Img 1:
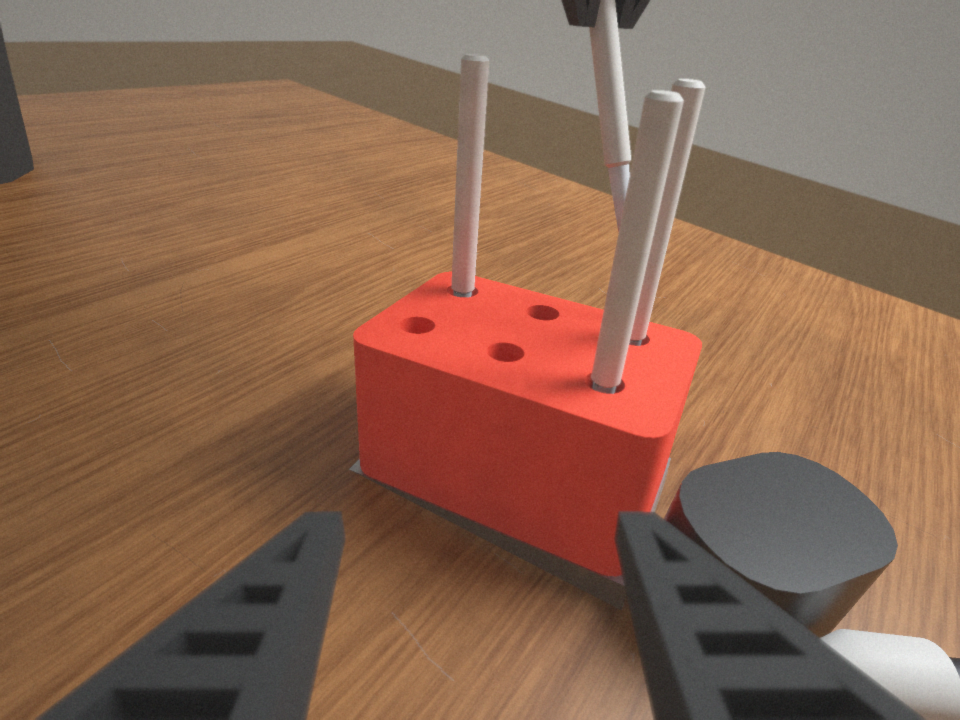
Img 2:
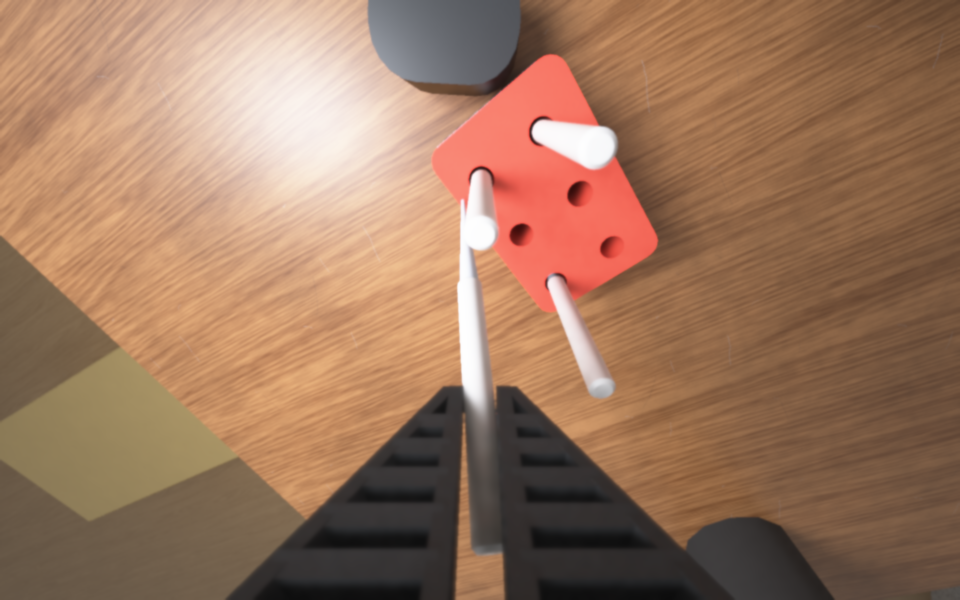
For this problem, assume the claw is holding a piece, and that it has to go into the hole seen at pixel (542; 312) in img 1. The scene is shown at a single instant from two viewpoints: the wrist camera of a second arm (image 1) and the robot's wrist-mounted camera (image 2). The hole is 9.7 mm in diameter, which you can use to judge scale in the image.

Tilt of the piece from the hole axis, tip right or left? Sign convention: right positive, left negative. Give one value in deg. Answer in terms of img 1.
17
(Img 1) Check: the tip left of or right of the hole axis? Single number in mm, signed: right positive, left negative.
26
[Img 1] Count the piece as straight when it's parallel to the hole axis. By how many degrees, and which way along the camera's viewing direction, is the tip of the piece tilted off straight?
13° toward the camera
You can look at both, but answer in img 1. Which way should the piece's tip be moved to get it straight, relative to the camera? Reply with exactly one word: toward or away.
away
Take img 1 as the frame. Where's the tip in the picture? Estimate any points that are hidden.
(634, 319)
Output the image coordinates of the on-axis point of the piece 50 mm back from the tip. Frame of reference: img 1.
(615, 137)
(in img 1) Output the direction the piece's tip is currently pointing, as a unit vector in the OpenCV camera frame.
[0.17, 0.95, 0.26]
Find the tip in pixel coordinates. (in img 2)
(463, 200)
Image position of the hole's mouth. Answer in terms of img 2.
(521, 235)
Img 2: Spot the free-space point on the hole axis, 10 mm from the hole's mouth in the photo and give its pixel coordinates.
(524, 243)
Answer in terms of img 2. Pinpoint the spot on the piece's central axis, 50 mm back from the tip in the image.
(471, 303)
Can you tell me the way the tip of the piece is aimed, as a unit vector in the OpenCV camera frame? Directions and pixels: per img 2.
[-0.08, -0.76, 0.64]
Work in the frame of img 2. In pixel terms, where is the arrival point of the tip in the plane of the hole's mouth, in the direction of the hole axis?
(463, 200)
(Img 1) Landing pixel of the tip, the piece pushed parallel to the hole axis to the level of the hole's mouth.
(634, 320)
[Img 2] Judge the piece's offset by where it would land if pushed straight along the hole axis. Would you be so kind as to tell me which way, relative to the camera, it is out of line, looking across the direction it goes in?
Toward the camera
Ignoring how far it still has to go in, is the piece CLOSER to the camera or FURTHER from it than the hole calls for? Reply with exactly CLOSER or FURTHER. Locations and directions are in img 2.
CLOSER
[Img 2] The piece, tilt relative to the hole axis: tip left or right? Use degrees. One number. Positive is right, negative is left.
-2
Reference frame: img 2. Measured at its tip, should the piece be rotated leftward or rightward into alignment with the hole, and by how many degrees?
Rightward, 2°
